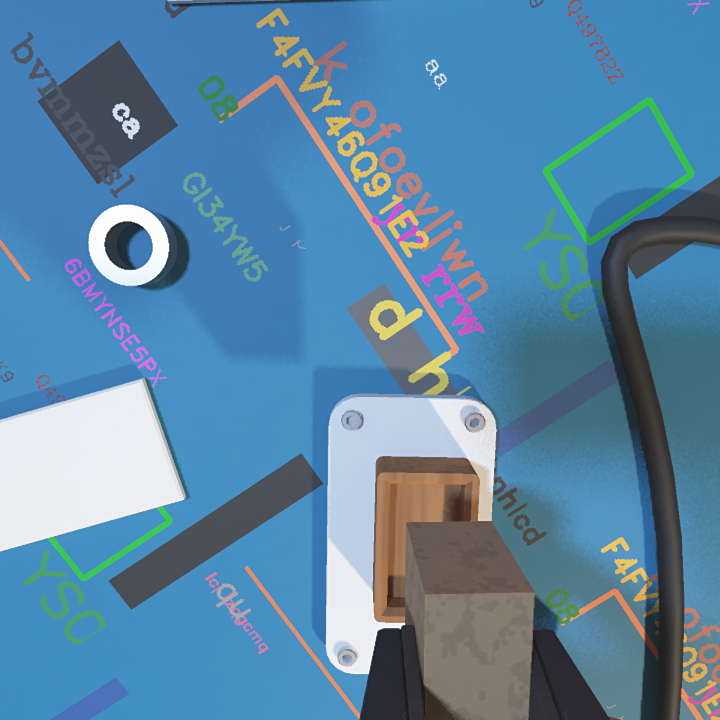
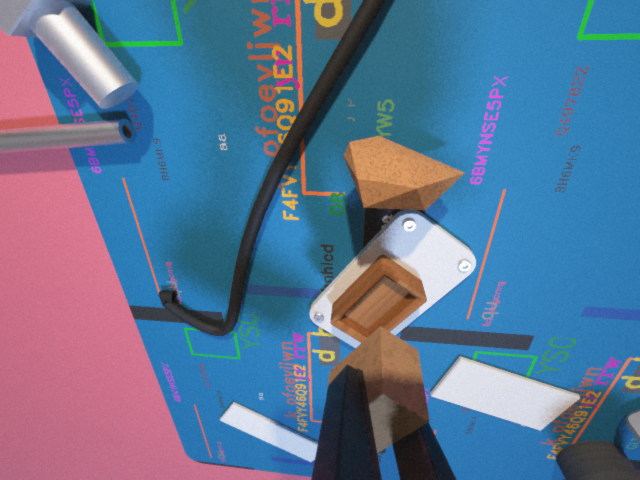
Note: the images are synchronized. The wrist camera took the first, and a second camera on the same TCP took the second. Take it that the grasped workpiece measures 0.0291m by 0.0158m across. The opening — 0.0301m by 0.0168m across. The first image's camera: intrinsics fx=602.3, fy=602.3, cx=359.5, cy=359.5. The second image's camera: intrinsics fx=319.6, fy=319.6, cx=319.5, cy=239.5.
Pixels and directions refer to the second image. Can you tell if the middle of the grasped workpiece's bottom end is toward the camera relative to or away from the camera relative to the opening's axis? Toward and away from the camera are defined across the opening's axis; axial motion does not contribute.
Away

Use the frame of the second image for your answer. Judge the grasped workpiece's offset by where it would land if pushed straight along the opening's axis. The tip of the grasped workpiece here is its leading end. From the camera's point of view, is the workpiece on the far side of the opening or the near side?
The far side

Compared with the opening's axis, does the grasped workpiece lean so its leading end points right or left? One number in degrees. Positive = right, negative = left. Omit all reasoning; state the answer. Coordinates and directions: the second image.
1

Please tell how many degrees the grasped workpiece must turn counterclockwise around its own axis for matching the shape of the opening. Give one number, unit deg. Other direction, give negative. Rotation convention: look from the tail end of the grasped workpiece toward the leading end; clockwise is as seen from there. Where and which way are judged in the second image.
-1

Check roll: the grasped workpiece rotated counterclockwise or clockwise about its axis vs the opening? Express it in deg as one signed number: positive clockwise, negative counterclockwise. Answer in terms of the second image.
-1
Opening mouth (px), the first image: [425, 549]
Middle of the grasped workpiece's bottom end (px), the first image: [447, 595]
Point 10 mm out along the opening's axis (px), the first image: [431, 571]
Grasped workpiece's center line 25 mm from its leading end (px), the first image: [477, 686]
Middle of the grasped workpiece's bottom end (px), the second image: [371, 360]
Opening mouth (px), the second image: [376, 311]
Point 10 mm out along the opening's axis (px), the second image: [377, 329]
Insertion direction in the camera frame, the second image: [0.11, -0.48, 0.87]
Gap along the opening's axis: 24 mm
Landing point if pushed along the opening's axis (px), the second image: [370, 314]
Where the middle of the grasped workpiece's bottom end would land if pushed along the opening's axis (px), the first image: [431, 538]
